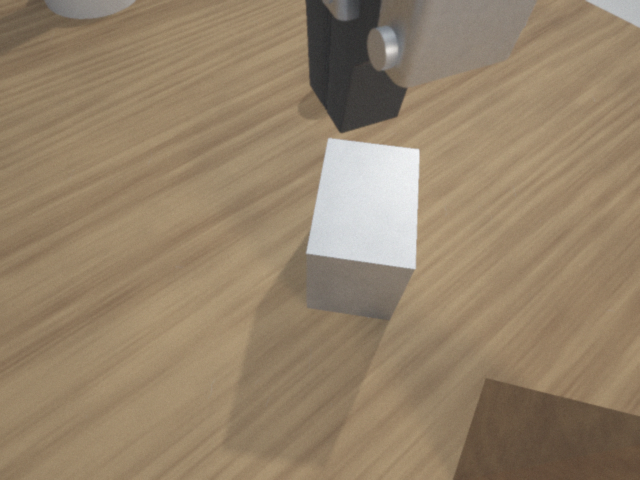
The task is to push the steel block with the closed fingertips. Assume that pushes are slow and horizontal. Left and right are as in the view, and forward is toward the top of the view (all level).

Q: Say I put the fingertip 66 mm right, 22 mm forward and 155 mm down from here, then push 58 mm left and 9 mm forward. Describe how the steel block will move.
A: It slides, and turns clockwise by about 50° (seen from above).
